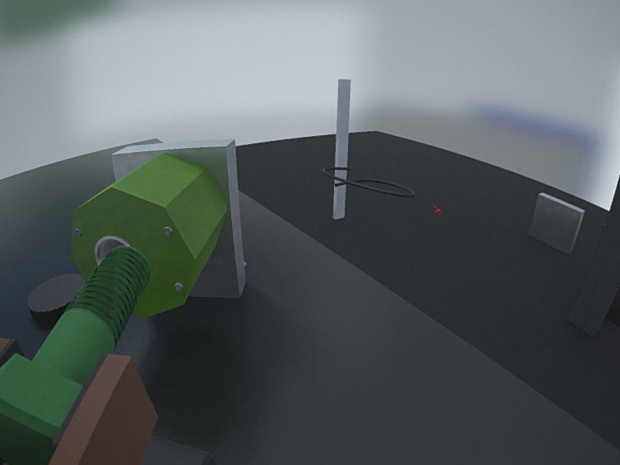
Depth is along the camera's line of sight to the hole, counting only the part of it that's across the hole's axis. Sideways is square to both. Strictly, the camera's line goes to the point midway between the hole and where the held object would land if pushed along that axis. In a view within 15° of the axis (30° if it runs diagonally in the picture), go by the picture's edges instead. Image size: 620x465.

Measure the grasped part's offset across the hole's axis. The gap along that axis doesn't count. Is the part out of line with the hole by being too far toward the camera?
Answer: Yes
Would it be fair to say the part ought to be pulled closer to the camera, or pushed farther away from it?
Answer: pushed
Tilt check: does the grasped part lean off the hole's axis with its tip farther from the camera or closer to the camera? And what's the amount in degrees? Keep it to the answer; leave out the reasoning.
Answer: farther, 6°
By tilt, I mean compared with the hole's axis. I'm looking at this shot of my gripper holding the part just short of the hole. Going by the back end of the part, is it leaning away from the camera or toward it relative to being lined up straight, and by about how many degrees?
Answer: Toward the camera, 6°
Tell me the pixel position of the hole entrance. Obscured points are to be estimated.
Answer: (115, 259)
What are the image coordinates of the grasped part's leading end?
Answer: (128, 267)
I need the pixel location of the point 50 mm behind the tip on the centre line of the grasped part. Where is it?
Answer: (75, 354)
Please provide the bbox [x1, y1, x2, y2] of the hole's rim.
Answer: [99, 241, 132, 276]
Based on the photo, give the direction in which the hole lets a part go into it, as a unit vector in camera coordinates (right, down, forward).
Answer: [0.01, -0.53, 0.85]
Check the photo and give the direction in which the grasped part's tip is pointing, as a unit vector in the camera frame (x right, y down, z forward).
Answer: [-0.11, -0.51, 0.85]
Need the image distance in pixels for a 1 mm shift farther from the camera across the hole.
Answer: 1.4
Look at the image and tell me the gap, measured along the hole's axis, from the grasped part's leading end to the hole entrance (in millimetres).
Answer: 39.2 mm
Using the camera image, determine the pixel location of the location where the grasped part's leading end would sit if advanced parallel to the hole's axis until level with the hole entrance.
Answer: (164, 225)
